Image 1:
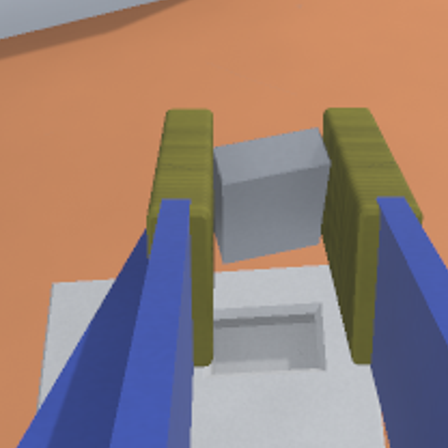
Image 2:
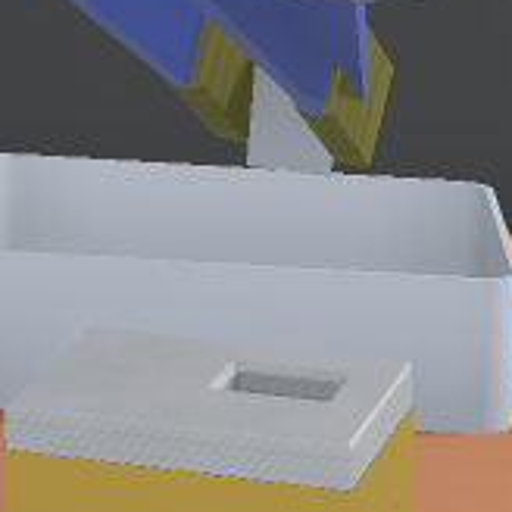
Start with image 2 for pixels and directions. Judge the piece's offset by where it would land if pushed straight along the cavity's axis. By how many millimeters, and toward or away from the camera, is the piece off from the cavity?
6.7 mm toward the camera.

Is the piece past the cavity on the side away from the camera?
No

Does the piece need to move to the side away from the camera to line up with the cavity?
Yes

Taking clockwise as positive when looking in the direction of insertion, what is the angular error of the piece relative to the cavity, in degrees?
-13°

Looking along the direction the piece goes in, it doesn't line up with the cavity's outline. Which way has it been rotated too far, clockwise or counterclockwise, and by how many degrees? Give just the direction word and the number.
counterclockwise 13

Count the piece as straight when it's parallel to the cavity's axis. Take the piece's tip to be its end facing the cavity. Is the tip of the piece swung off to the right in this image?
No.

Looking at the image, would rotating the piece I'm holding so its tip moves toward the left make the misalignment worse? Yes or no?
Yes

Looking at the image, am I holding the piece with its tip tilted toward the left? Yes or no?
Yes

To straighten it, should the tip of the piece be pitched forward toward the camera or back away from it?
The tip should be pitched forward toward the camera.

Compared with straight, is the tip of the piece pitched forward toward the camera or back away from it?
The tip is pitched back away from the camera.

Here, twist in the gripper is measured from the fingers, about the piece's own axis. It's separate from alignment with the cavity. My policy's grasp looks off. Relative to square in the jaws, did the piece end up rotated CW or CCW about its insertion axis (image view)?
CCW

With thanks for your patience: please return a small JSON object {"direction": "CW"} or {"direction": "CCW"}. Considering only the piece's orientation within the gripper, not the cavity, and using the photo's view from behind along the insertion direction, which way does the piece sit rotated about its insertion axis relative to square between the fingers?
{"direction": "CCW"}

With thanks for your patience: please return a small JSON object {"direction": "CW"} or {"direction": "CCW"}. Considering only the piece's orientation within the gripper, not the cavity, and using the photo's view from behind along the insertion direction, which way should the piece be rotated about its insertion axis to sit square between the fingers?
{"direction": "CW"}

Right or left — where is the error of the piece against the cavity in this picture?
Right

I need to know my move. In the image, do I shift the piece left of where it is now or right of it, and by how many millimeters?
Left of it, 1.8 mm
